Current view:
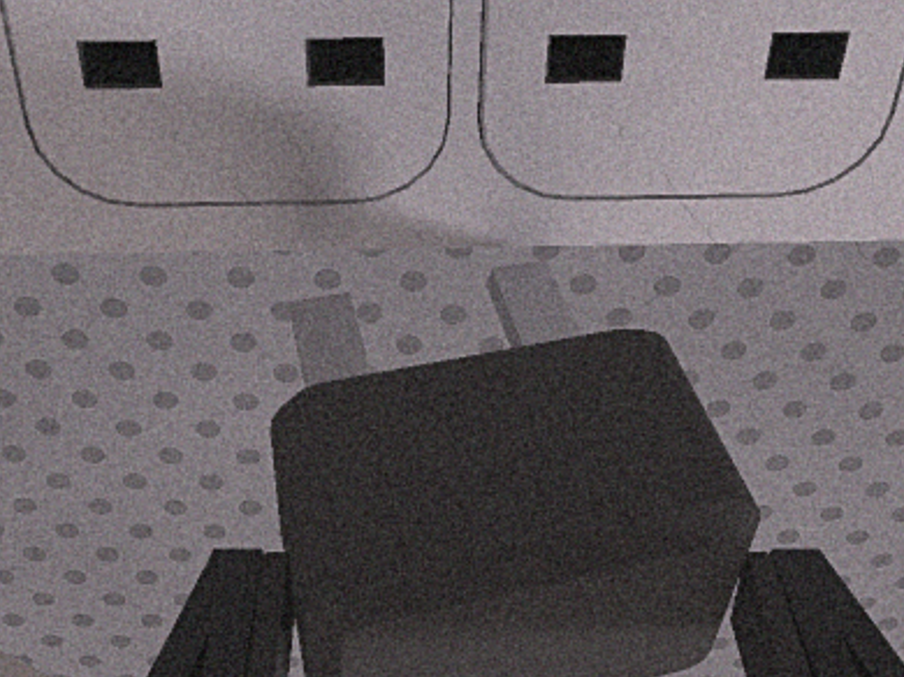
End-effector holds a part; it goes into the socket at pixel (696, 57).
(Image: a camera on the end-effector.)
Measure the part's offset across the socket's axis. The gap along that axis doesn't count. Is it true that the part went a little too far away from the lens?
Yes

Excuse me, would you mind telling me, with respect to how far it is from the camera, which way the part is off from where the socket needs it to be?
Too far from the camera

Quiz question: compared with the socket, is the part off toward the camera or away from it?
Away from it

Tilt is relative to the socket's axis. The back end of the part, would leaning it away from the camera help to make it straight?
No

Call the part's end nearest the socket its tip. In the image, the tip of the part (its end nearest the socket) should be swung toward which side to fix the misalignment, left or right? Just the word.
right

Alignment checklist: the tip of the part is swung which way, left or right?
left

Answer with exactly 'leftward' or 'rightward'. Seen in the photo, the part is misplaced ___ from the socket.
leftward

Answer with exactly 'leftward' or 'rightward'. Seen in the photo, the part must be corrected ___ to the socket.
rightward

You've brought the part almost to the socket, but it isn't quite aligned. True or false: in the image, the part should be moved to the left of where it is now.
False
